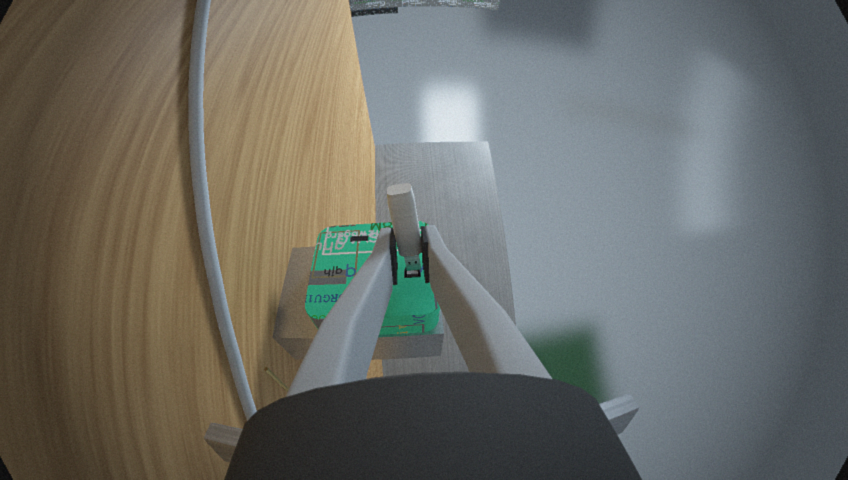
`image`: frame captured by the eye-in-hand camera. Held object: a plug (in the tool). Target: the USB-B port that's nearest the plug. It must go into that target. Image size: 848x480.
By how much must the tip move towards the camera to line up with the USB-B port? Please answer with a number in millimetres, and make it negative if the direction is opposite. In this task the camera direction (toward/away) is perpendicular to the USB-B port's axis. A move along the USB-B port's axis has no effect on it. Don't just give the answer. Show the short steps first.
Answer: Tip at [413, 266], USB-B port at [412, 271]
Gap along the axis ≈ 5.8 mm
Pushed straight in, it lands at [414, 272]
Its miss has a component of 1.0 px closer to the camera
Scale that way ≈ 1.39 px/mm
Offset = 1.0 / 1.39 = 0.7 mm
Answer: -0.7
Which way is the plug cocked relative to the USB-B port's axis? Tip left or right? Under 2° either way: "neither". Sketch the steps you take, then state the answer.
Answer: Tip at [413, 266]
30 mm back along its center line: [405, 222]
If it were straight, that would be at [412, 229]
The difference has a component of 6.7 px left
At about 2.01 px/mm, that's 6.7 / 2.01 = 3.3 mm
Its tail end leans asin(3.3 / 30) = 6° that way, so its tip points right
Answer: Right
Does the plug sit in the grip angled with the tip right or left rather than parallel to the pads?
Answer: Right
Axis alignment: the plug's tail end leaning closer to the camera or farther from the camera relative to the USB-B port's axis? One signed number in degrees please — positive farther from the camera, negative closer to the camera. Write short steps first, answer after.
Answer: If it were straight, the plug would be seen about 37° from end-on
It's seen about 49° from end-on
Its tail end leans 49 - 37 = 12° farther from the camera, so its tip points closer to the camera
Answer: 12
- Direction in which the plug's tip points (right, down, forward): [0.13, 0.80, 0.59]
